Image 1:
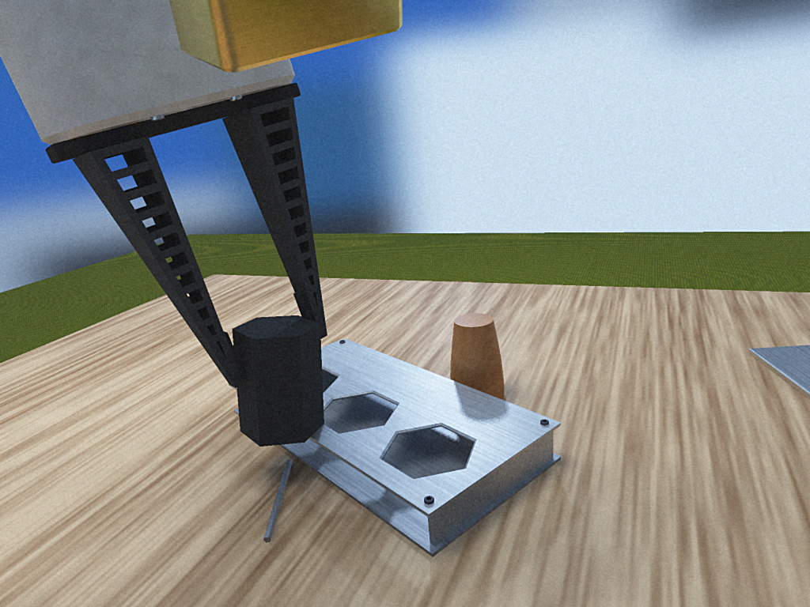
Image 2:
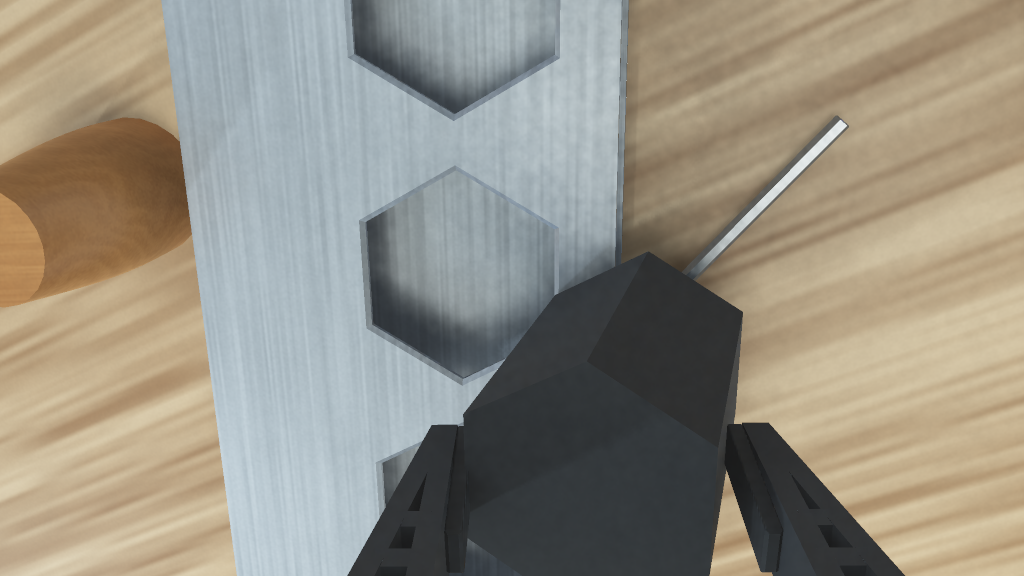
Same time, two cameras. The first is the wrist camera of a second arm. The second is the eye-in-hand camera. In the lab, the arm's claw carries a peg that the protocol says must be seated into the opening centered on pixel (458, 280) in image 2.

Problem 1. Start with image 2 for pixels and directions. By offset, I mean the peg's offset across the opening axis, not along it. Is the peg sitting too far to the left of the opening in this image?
No
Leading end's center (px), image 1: (282, 427)
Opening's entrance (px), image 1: (357, 410)
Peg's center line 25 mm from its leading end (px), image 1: (280, 381)
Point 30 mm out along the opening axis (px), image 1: (350, 359)
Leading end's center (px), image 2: (644, 353)
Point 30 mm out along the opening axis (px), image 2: (417, 336)
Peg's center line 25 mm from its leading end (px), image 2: (621, 408)
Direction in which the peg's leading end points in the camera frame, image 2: [0.30, -0.31, 0.90]
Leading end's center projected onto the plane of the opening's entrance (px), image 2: (644, 348)
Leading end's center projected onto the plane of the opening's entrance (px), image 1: (283, 431)
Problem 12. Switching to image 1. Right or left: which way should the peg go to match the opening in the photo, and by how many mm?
Right, 39 mm
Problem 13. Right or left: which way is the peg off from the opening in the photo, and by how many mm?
Left, 39 mm
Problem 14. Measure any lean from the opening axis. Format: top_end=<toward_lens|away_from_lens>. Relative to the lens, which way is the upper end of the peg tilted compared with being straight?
top_end=away_from_lens
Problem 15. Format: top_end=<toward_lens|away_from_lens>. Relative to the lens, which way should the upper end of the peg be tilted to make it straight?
top_end=toward_lens
